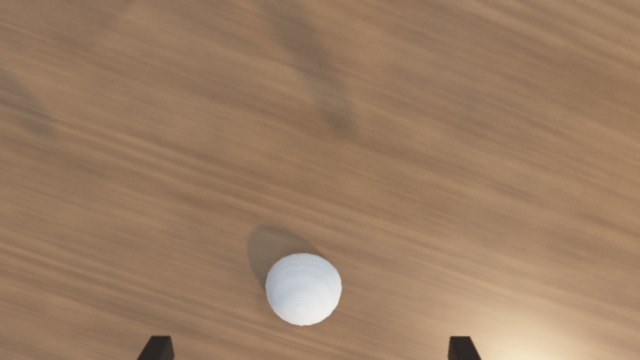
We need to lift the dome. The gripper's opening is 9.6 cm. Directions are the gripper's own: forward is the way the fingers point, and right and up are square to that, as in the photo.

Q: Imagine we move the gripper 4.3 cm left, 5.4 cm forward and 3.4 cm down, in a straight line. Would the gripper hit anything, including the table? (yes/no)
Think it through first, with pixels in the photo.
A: Path of the gripper's tip: (309, 347) to (230, 319)
Height above the table: 4.2 cm to -1.2 cm
After 6.1 cm, a finger hits the table at (349, 315).
Answer: yes
